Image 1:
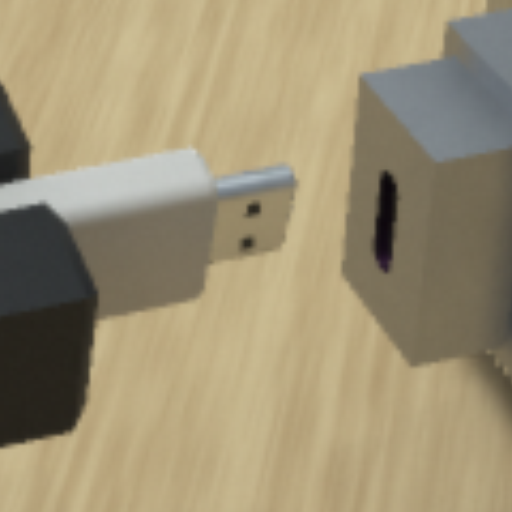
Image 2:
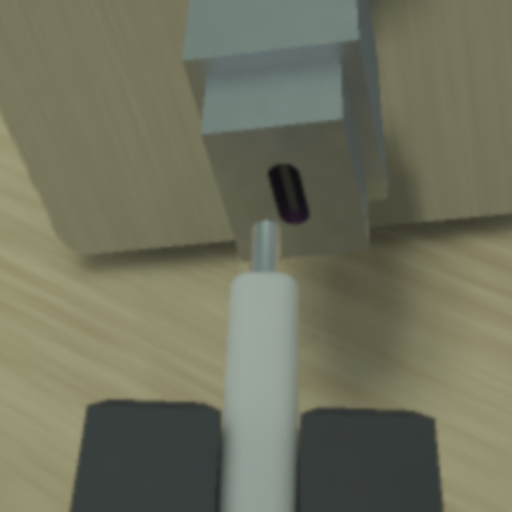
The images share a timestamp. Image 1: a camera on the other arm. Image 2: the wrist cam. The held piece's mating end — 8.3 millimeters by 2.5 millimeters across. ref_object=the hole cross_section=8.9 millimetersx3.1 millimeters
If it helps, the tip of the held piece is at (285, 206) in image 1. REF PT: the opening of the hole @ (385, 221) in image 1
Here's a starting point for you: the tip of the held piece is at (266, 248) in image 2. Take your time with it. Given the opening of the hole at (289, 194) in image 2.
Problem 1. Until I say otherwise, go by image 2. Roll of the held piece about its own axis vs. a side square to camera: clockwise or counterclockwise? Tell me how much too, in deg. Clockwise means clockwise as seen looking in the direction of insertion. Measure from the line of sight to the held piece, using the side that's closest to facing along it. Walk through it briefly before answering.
Across its tip, its midline runs from (252, 248) to (280, 249)
Square to the camera, that would run from (252, 248) to (280, 249)
So it's rolled about 0°
=> 0°

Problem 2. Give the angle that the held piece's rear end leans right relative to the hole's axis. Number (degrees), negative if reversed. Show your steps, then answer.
Tip at (266, 248)
20 mm back along its center line: (258, 466)
If it were straight, that would be at (258, 466)
The difference has a component of 0.0 px left
At about 13.35 px/mm, that's 0.0 / 13.35 = 0.0 mm
Its rear end leans asin(0.0 / 20) = 0° that way
=> 0

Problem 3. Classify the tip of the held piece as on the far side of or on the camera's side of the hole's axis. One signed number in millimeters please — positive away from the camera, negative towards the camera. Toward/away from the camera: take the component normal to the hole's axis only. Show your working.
Image 2: tip at (266, 248), hole at (289, 194)
Image 1: tip at (285, 206), hole at (385, 221)
Let g be the gap along the axis, d the offset away from image 2's camera, and s the offset to the right in image 2
s ≈ -2.0 mm
In image 2 it looks 4.7 mm out along the axis: 0.76 g + 0.65 d + 0.01 s = 4.7
In image 1 it looks -2.7 mm across the axis (down is positive): 0.66 d + 0.75 s = -2.7
Solving: g = 7.8 mm, d = -1.8 mm
=> -1.8

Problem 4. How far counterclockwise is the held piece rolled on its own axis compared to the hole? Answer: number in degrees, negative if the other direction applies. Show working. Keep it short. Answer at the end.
Across its tip, its midline runs from (252, 248) to (280, 249)
Matched to the hole, that would run from (252, 250) to (280, 247)
So it's rolled about 12° clockwise
=> -12
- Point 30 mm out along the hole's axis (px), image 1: (12, 298)
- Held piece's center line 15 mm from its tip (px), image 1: (98, 244)
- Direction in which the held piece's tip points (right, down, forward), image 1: [0.96, -0.20, 0.21]
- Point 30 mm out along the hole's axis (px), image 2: (284, 508)
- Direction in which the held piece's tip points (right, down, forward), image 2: [0.03, -0.61, 0.79]
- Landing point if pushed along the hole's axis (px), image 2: (268, 181)
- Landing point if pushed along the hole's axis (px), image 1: (379, 187)

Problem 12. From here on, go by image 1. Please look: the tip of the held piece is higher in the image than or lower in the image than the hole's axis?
Higher

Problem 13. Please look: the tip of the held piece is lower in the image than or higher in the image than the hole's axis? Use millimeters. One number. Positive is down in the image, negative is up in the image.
-2.7
